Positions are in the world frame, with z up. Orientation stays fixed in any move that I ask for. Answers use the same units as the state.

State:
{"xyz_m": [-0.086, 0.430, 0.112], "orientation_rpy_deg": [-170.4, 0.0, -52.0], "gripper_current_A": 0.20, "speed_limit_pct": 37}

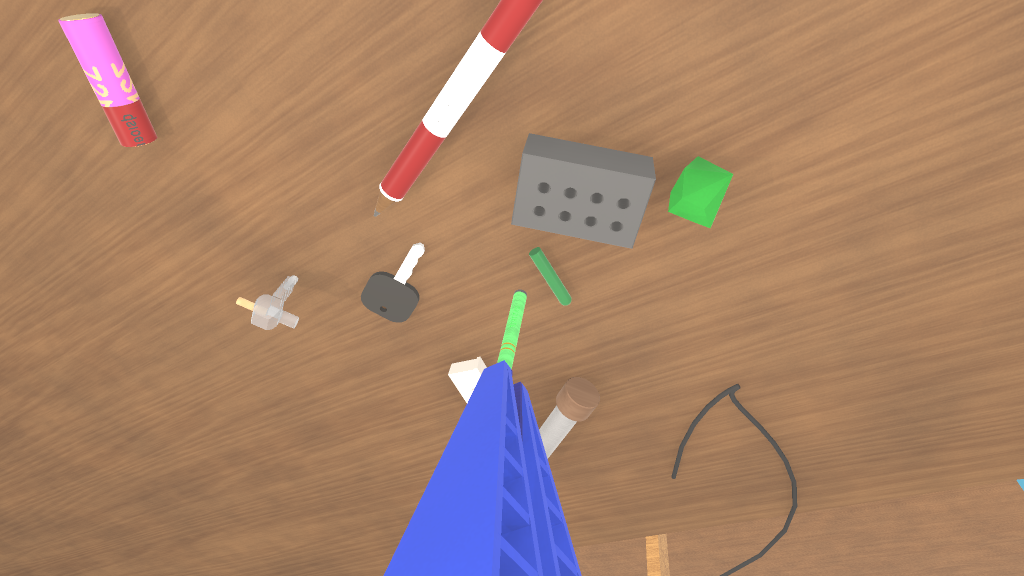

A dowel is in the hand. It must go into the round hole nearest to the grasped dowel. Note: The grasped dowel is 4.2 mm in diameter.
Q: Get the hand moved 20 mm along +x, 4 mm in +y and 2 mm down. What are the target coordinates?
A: [-0.066, 0.434, 0.110]
